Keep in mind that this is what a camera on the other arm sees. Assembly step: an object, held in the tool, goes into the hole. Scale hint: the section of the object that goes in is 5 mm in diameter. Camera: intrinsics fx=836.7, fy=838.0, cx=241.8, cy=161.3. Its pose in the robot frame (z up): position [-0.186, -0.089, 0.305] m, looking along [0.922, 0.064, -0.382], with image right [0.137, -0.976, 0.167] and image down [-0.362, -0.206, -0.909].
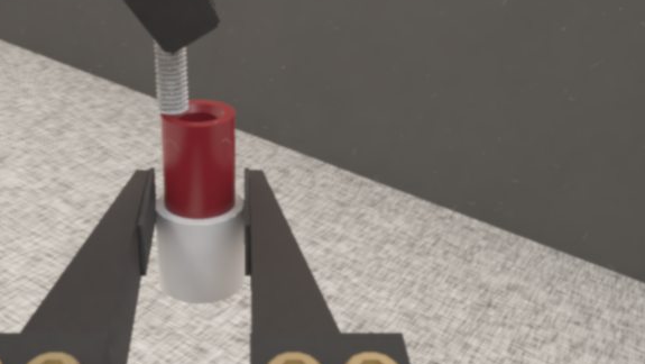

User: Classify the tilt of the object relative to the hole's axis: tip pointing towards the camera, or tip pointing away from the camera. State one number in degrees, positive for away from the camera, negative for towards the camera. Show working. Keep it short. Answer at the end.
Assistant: Tip at [173, 109]
10 mm back along its center line: [170, 48]
If it were straight, that would be at [170, 48]
The difference has a component of 0.1 px towards the camera
At about 1.84 px/mm, that's 0.1 / 1.84 = 0.1 mm
Its back end leans asin(0.1 / 10) = 1° that way, so its tip points away from the camera
So: +1
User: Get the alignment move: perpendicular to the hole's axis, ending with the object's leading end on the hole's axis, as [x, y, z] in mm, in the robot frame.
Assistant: [0.6, -3.8, 0.7]
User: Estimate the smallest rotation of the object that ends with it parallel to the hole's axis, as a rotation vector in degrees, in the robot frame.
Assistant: [0, 0, 0]
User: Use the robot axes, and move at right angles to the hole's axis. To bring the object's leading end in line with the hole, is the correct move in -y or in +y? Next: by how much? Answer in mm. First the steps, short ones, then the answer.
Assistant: Move right ≈ 3.9 mm, along [0.21, -0.96, 0.17]
Move away from the camera ≈ -0.2 mm, along [0.98, 0.21, 0.01]
y: 3.9 × -0.96 + -0.2 × 0.21 = -3.8 mm
So: -y, 3.8 mm
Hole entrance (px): [197, 112]
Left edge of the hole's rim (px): [178, 113]
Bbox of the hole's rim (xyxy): [178, 106, 217, 119]
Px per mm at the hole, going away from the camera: 2.2
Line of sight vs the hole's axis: 69°
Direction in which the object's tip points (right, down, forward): [0.01, 0.91, 0.41]
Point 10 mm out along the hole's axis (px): [196, 51]
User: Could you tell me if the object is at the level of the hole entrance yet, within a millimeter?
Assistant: Yes
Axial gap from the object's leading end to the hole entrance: 0.6 mm
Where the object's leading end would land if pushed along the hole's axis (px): [173, 113]
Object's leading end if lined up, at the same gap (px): [197, 109]
